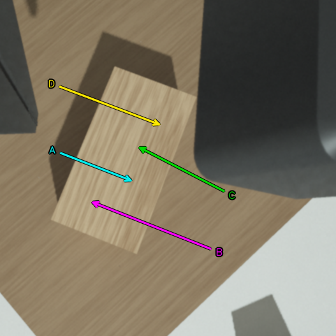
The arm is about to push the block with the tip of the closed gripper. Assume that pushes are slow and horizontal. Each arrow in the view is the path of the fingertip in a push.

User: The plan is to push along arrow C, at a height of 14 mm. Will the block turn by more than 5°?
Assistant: Yes.
